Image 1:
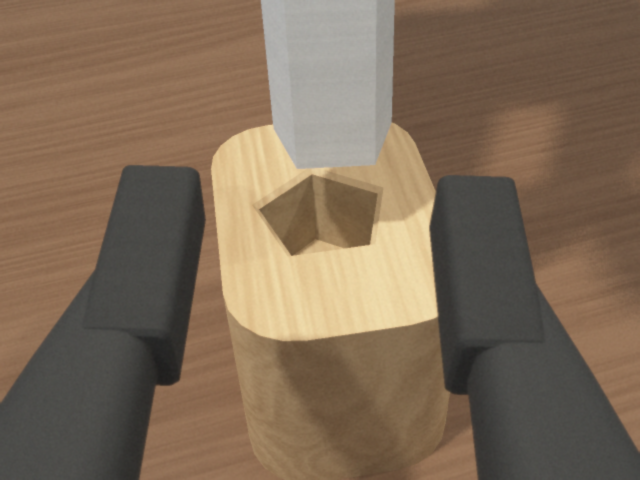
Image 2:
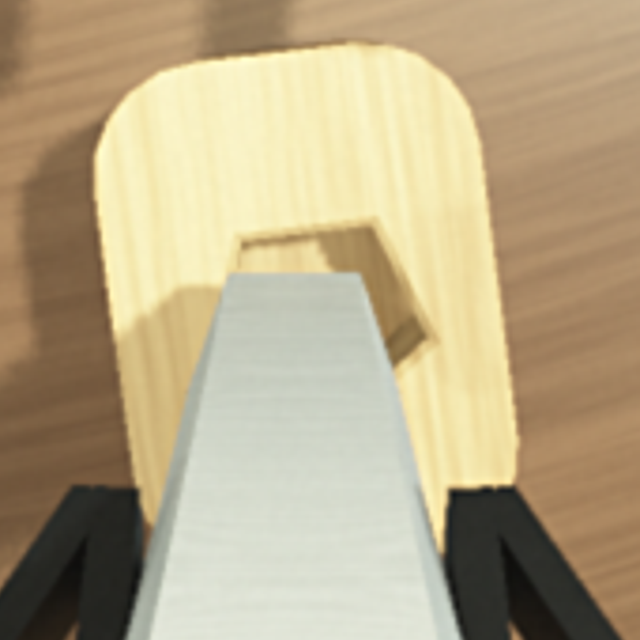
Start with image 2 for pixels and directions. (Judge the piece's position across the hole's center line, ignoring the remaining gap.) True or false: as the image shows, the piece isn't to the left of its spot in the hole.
False
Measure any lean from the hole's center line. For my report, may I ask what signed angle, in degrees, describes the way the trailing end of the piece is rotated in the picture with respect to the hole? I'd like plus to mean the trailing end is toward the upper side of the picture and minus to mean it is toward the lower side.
-2°
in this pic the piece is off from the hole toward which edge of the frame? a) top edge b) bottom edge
b
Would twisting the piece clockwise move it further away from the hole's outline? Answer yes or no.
Yes
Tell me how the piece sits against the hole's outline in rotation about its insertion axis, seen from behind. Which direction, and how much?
Clockwise, 7 degrees
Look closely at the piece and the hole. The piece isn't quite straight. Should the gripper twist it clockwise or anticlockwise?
anticlockwise
